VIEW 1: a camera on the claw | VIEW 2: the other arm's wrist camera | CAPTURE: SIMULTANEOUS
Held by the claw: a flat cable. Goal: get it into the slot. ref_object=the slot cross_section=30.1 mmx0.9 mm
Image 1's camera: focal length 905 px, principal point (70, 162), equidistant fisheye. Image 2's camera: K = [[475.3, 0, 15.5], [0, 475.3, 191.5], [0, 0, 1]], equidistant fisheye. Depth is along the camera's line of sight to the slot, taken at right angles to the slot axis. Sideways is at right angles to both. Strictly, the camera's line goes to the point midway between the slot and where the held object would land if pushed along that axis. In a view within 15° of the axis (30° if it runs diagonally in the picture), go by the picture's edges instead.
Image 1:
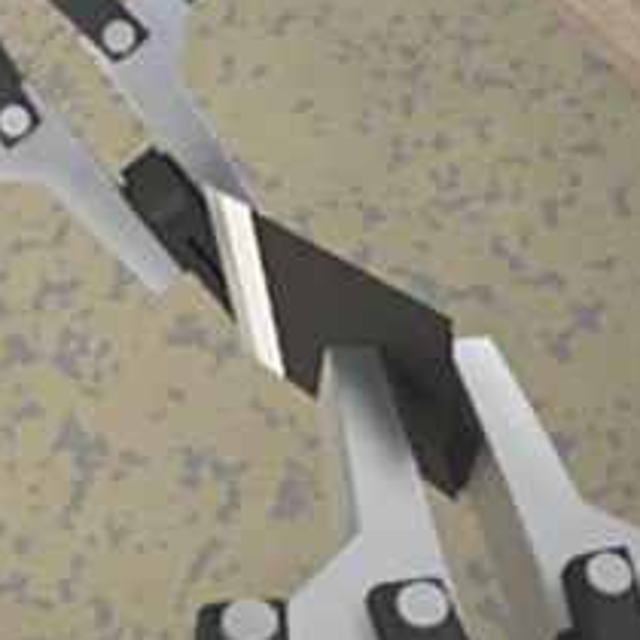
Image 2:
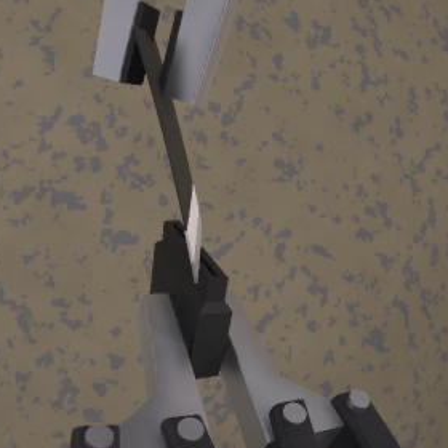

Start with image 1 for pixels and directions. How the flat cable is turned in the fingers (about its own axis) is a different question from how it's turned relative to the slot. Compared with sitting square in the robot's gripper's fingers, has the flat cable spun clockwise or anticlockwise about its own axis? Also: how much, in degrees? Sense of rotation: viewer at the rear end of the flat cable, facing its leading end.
Anticlockwise, 16°
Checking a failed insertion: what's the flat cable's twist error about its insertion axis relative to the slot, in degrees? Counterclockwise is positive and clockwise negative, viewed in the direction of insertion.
-21°
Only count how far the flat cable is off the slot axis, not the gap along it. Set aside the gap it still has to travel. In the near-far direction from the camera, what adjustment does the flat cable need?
Move it farther from the camera.
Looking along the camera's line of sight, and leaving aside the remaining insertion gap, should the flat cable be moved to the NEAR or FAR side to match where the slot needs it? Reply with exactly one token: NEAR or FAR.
FAR
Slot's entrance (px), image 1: (240, 300)
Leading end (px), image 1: (226, 271)
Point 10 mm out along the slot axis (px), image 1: (263, 338)
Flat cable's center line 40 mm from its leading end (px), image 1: (426, 401)
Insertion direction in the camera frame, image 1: [-0.19, -0.42, 0.89]
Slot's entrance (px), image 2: (192, 245)
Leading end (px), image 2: (199, 249)
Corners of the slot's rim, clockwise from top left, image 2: (172, 223), (175, 222), (217, 274), (213, 274)
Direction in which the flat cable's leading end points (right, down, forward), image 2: [0.29, 0.94, 0.18]
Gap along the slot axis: 2.3 mm
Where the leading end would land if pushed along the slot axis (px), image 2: (197, 260)
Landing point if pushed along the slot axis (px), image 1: (221, 263)
